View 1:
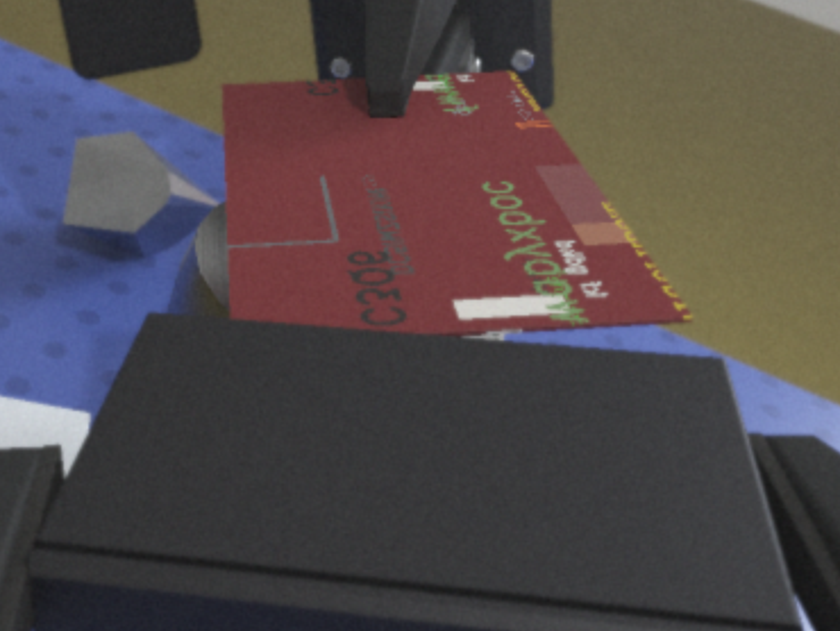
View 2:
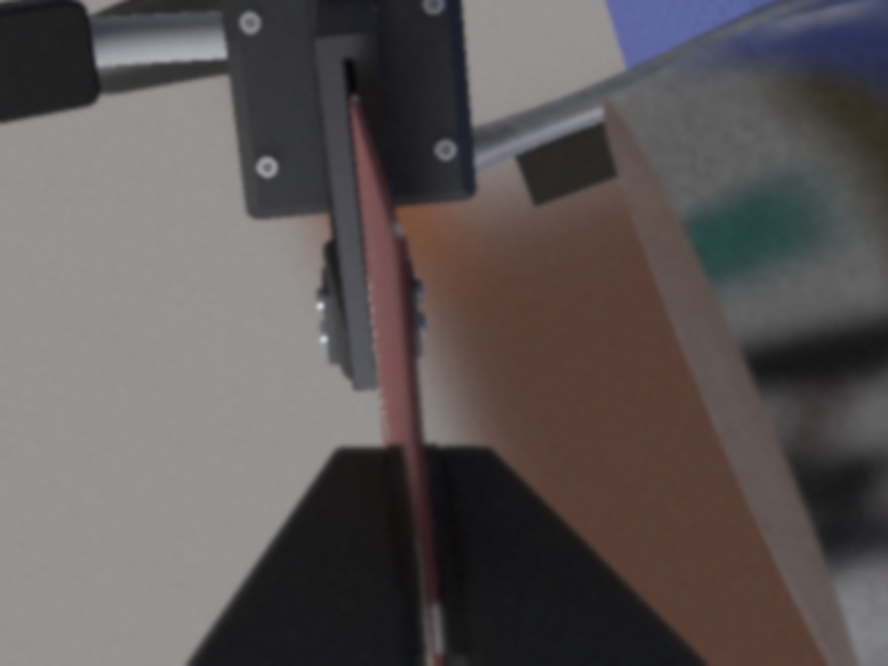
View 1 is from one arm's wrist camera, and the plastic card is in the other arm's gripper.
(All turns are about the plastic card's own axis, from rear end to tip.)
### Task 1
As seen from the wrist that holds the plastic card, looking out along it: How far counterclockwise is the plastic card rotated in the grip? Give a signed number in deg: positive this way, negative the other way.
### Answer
5.2
